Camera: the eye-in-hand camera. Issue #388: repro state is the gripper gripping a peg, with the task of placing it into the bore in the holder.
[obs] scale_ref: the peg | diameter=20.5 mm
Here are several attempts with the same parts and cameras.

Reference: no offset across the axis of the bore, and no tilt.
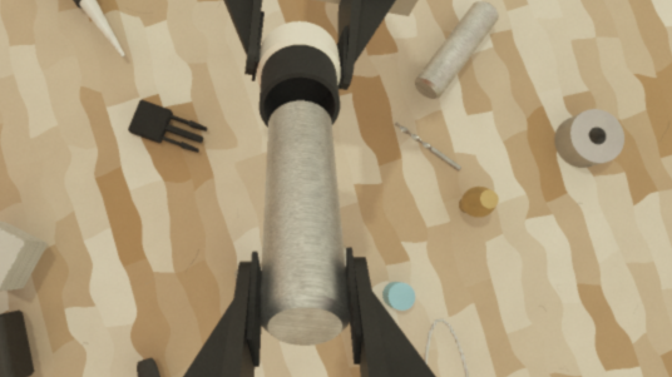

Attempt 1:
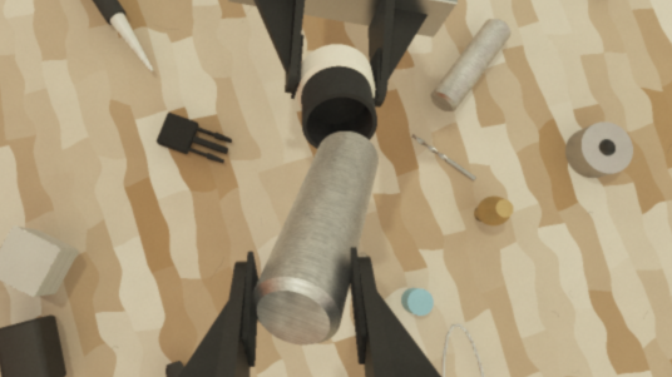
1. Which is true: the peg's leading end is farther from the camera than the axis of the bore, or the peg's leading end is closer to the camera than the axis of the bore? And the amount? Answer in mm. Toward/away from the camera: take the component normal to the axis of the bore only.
1.1 mm closer

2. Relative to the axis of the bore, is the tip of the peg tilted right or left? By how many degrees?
13 deg right

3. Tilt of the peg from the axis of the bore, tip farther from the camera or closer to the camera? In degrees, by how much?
13 deg farther

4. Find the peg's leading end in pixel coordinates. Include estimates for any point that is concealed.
(348, 156)

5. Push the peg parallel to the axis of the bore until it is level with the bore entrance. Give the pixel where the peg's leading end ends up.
(343, 121)

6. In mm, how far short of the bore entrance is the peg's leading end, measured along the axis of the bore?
19.1 mm

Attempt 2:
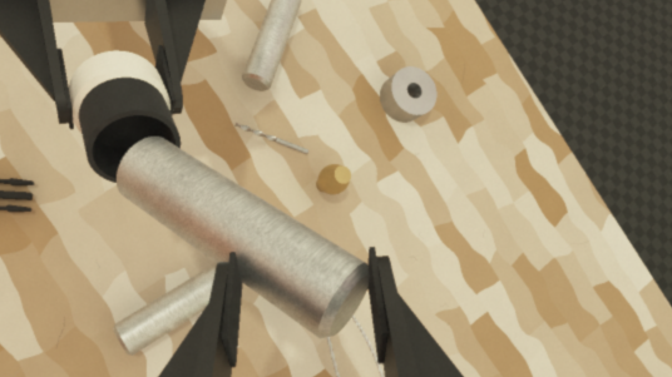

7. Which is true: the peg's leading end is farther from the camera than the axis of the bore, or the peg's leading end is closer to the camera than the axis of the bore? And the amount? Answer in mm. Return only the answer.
2.9 mm farther

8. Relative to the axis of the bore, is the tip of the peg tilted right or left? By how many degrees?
29 deg left

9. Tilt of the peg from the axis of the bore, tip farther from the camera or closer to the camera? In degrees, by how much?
2 deg closer

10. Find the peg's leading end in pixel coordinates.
(141, 165)

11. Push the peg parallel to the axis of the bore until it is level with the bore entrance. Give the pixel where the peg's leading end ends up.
(138, 156)

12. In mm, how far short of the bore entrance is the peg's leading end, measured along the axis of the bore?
4.3 mm

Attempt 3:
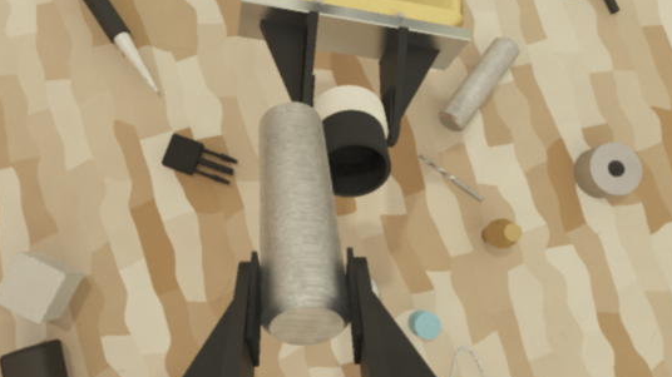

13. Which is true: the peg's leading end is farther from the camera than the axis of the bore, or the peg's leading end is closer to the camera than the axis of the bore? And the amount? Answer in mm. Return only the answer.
24.2 mm closer

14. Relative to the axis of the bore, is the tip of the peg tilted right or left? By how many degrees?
3 deg left

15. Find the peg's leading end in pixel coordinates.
(290, 124)

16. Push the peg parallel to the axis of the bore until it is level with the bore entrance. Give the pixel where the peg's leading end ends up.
(290, 121)

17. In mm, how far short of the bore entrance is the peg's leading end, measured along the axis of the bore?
1.8 mm

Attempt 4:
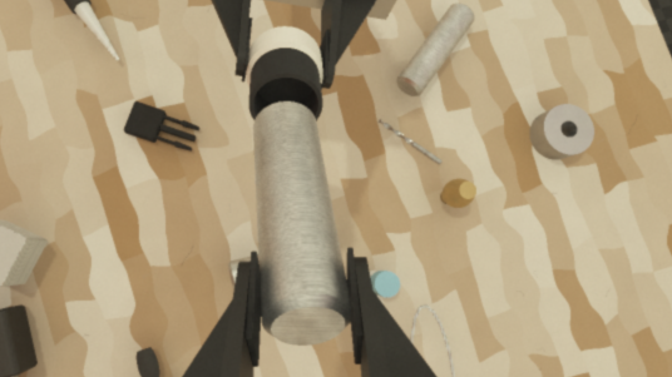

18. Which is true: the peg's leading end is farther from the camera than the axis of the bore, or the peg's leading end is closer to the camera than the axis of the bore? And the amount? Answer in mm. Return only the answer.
8.7 mm closer

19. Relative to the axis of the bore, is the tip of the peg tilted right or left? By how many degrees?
3 deg left

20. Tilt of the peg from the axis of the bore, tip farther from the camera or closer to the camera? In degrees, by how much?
0 deg

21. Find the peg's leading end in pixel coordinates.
(284, 124)

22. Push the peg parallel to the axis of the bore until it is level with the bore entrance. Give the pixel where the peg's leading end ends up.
(283, 85)

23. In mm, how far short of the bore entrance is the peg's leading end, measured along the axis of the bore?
22.5 mm

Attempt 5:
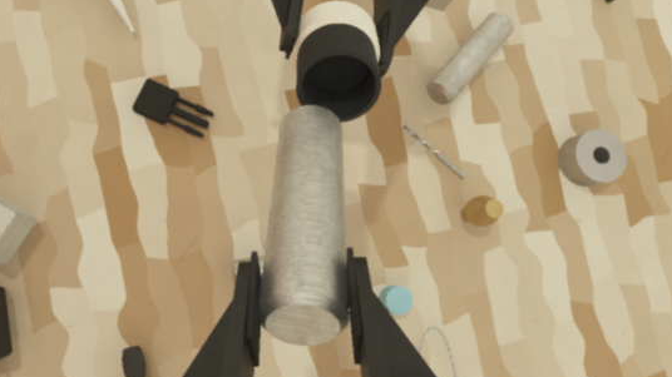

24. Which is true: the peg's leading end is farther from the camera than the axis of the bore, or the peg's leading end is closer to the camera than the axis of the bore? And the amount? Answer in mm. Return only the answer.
9.4 mm farther

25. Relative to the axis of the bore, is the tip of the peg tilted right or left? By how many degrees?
2 deg right

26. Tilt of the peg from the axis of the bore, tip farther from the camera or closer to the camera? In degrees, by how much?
1 deg farther

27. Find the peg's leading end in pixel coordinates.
(310, 128)

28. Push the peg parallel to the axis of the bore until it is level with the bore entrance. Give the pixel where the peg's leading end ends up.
(310, 114)

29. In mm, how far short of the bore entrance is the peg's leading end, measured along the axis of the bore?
7.7 mm

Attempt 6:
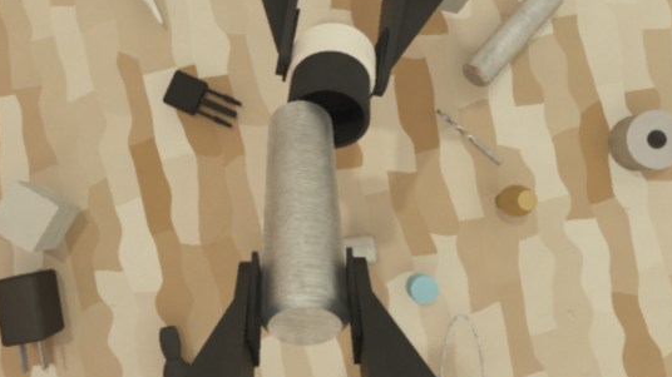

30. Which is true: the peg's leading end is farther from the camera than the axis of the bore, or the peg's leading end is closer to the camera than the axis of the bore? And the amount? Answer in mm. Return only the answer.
1.7 mm farther

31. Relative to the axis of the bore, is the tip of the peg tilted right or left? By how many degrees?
6 deg left

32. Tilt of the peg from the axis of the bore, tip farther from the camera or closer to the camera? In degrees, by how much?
6 deg farther

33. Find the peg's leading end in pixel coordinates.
(299, 123)

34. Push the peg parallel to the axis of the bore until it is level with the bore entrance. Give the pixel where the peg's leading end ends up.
(300, 120)

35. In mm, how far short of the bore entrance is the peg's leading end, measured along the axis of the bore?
1.4 mm

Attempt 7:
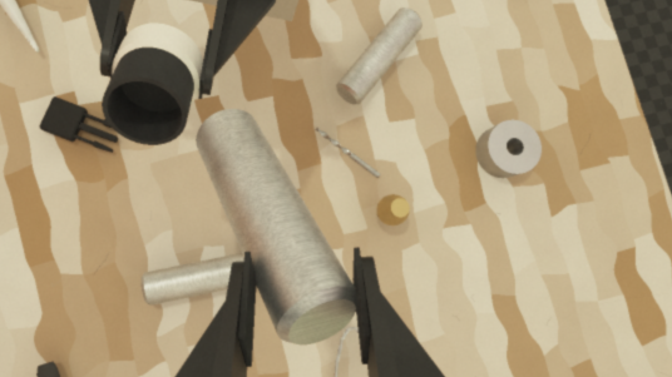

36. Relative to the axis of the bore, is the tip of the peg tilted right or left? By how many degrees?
21 deg left

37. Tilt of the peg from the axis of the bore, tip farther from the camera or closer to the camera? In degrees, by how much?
8 deg farther

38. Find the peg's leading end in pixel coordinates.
(225, 132)

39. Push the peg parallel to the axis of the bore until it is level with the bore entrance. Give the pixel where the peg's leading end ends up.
(227, 120)

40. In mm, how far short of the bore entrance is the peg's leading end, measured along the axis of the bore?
6.1 mm
